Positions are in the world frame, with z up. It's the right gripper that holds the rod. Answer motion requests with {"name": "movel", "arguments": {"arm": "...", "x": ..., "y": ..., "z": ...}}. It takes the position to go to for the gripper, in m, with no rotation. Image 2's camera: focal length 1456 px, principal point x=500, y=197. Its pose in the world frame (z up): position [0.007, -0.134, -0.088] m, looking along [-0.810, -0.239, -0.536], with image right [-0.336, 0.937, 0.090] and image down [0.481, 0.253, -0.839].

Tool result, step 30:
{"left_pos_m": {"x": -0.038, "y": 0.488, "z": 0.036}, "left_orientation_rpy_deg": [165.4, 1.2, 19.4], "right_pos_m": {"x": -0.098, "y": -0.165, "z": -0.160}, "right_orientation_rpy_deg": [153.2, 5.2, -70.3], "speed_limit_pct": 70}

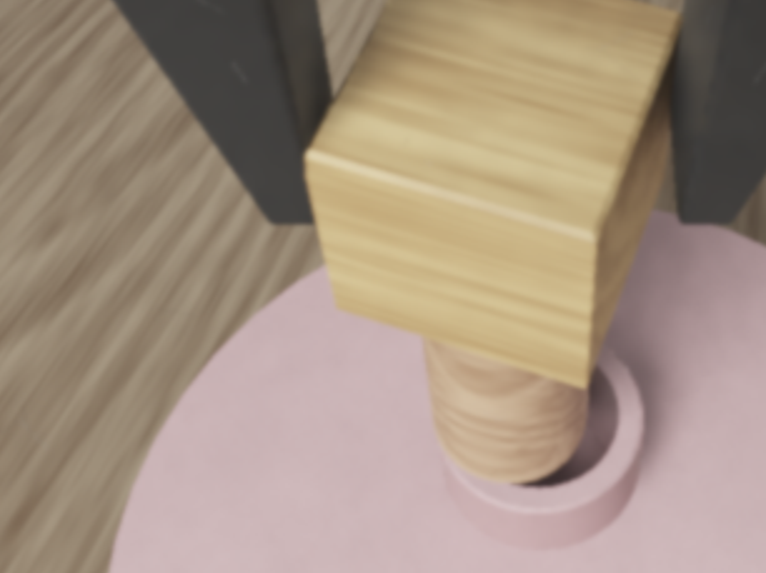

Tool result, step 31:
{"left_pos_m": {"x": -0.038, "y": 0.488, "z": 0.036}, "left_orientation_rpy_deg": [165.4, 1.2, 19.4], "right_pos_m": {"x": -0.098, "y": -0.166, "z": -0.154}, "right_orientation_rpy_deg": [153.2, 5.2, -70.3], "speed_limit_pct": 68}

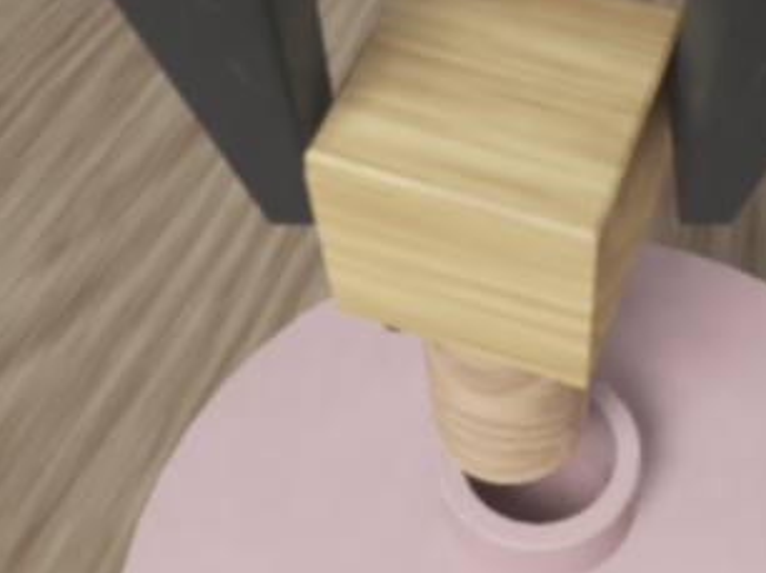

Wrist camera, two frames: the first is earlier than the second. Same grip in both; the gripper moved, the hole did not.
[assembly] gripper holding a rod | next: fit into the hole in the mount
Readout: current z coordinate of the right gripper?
-0.154 m
